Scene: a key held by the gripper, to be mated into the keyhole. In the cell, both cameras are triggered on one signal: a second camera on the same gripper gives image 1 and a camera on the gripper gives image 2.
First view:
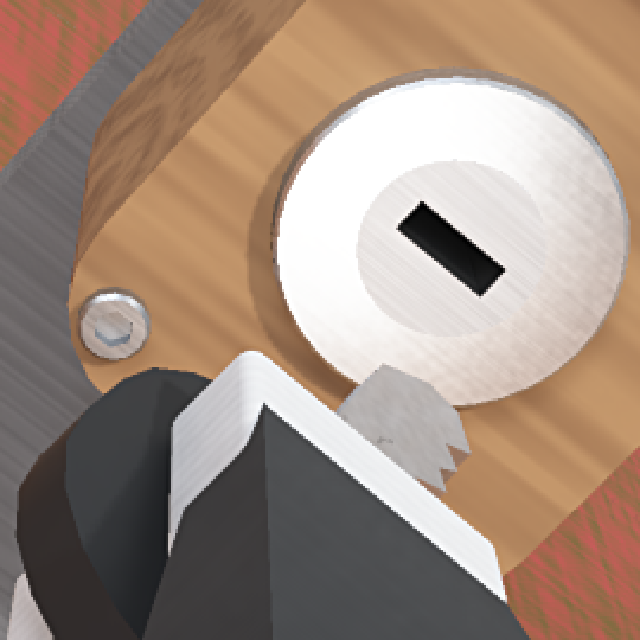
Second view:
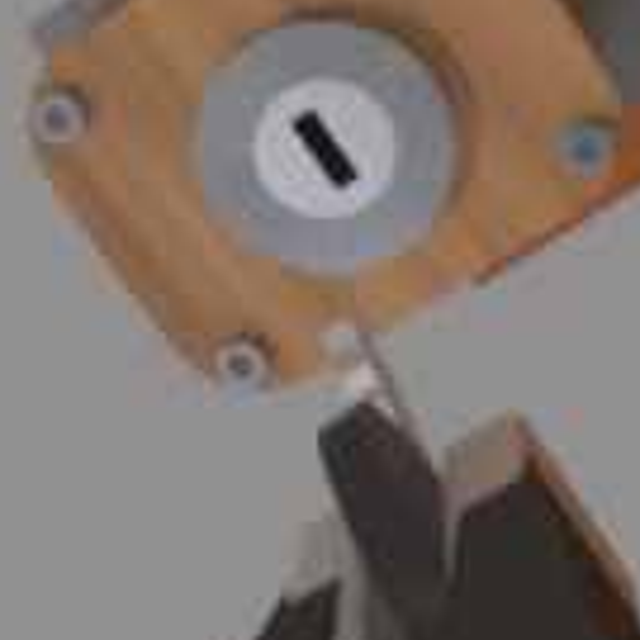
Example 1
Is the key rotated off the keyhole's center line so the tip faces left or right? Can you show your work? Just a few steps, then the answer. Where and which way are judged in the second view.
Tip at (345, 330)
20 mm back along its center line: (411, 484)
If it were straight, that would be at (330, 439)
The difference has a component of 88.8 px right
At about 14.54 px/mm, that's 88.8 / 14.54 = 6.1 mm
Its tail end leans asin(6.1 / 20) = 18° that way, so its tip points left
Final answer: left

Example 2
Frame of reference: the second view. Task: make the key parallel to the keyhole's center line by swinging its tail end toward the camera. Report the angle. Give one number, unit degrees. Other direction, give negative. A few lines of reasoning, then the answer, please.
Tip at (345, 330)
20 mm back along its center line: (411, 484)
If it were straight, that would be at (330, 439)
The difference has a component of 38.1 px away from the camera
At about 13.02 px/mm, that's 38.1 / 13.02 = 2.9 mm
Its tail end leans asin(2.9 / 20) = 8° that way, so its tip points toward the camera
Final answer: 8

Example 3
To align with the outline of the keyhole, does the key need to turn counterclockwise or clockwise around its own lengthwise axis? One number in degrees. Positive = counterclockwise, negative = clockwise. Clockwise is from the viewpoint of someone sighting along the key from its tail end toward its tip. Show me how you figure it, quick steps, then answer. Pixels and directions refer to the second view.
Across its tip, its midline runs from (332, 338) to (358, 321)
Matched to the keyhole, that would run from (332, 339) to (357, 321)
So it's rolled about 1° clockwise
Final answer: 1

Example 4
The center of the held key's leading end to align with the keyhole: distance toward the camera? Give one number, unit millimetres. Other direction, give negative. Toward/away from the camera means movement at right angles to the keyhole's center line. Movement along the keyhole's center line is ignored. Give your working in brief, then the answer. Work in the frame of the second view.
The second view: tip at (345, 330), keyhole at (325, 149)
The first view: tip at (429, 411), keyhole at (451, 249)
Let g be the gap along the axis, d the offset away from the second view's camera, and s the offset to the right in the second view
s ≈ 4.5 mm
In the second view it looks 13.5 mm out along the axis: 0.28 g + 0.96 d - 0.05 s = 13.5
In the first view it looks 8.8 mm out along the axis: 0.38 g - 0.91 d - 0.17 s = 8.8
Solving: g = 35.0 mm, d = 4.1 mm
Final answer: 4.1
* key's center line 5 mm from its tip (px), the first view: (409, 438)
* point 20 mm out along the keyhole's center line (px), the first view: (481, 363)
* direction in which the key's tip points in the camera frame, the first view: [0.34, -0.19, 0.92]
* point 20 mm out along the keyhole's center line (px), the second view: (310, 212)
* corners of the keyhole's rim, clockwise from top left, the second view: (288, 122), (312, 107), (361, 176), (337, 191)
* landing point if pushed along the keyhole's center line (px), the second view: (362, 198)
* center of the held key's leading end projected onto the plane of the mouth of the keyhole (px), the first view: (385, 200)

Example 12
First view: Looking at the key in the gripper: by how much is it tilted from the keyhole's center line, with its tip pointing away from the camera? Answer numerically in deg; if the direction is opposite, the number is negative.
11

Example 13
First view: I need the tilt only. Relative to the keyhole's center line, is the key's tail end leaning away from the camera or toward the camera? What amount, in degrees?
11° toward
